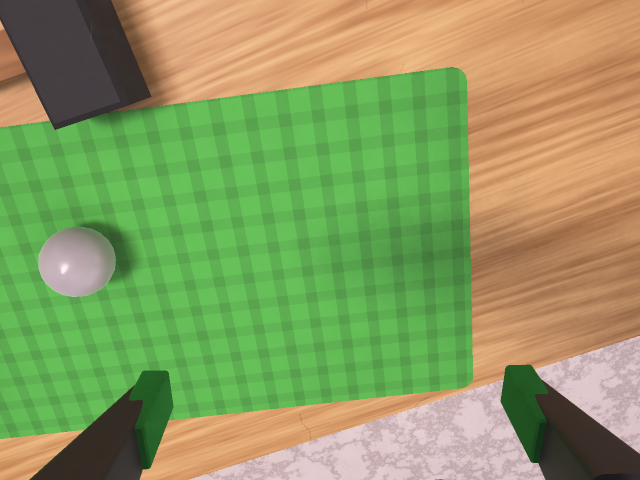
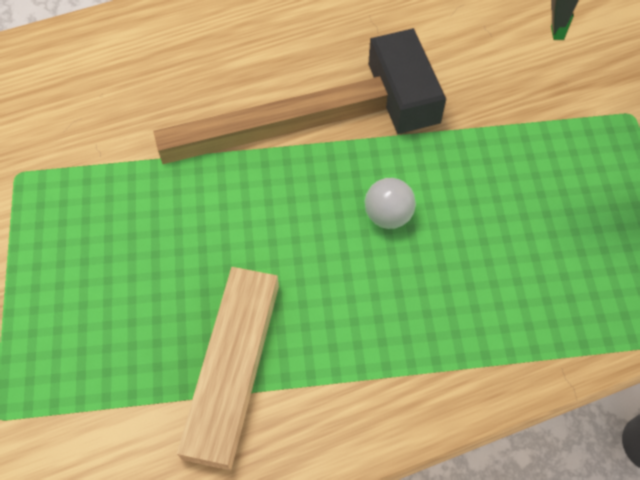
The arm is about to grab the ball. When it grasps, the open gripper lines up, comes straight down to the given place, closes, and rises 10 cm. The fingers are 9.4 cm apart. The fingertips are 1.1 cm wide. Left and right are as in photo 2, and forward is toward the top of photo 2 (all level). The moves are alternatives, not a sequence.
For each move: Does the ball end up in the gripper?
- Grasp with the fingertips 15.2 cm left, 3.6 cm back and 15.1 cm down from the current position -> No
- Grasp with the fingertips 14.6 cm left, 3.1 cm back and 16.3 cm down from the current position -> Yes
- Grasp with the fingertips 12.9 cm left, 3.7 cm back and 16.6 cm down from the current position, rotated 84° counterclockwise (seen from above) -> No
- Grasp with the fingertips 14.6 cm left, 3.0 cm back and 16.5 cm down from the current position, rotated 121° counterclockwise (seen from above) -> Yes
